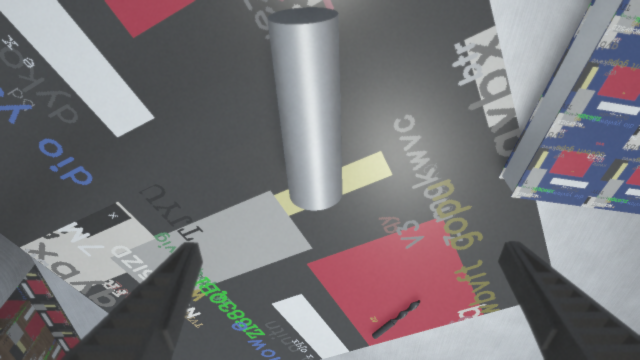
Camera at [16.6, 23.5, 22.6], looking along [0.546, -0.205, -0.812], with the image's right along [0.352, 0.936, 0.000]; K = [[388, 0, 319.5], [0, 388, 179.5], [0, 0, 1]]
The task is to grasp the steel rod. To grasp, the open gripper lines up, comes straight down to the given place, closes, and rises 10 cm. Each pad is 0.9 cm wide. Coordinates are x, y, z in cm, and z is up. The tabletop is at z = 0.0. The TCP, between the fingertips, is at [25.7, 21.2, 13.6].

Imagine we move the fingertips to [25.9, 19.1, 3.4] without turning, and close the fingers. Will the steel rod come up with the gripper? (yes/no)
no

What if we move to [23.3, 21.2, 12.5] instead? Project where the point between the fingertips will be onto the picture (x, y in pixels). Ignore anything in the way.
[324, 177]

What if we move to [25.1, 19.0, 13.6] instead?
[280, 255]

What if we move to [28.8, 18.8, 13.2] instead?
[315, 312]

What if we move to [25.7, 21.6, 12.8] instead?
[361, 231]

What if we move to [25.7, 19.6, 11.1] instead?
[307, 216]

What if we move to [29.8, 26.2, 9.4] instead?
[479, 214]

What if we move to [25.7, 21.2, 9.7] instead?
[344, 182]

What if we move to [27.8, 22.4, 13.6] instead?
[402, 281]
